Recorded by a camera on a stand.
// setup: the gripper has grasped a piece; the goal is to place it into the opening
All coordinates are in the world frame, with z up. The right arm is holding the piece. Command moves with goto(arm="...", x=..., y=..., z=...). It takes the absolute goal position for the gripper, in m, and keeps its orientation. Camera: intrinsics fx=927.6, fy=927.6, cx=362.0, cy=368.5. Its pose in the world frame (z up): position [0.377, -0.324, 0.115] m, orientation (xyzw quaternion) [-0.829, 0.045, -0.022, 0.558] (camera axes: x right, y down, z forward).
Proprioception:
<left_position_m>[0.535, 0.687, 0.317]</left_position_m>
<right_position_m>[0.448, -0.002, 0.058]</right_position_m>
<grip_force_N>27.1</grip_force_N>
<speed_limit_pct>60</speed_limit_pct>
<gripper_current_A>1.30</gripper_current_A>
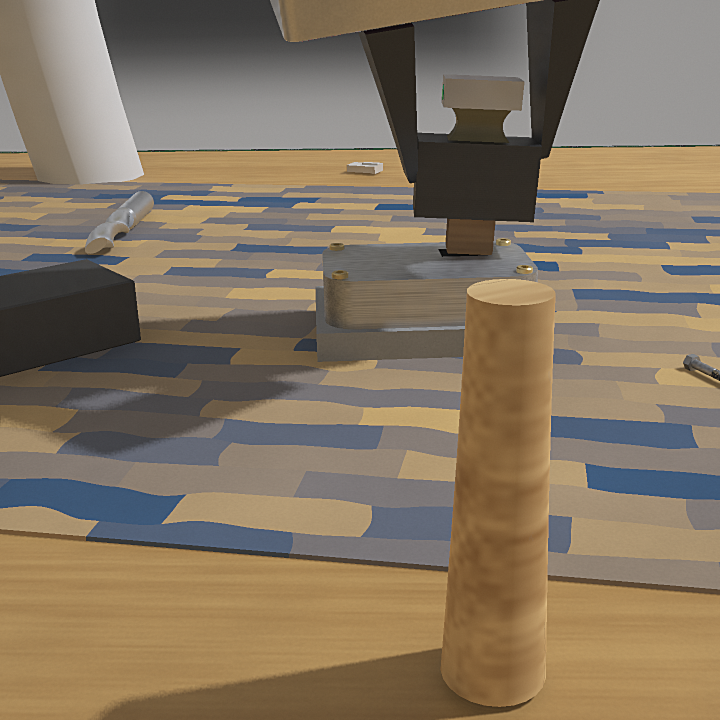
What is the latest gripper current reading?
1.30 A

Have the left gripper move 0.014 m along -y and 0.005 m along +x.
goto(arm="left", x=0.540, y=0.673, z=0.317)
